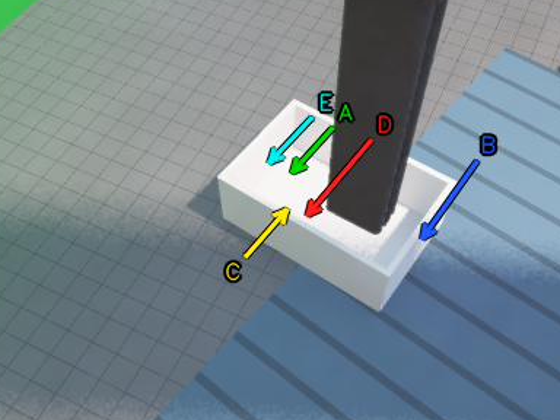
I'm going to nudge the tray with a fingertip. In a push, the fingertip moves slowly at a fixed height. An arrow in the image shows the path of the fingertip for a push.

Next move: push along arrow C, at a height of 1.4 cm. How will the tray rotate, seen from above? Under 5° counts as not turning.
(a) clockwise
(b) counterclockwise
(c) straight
a
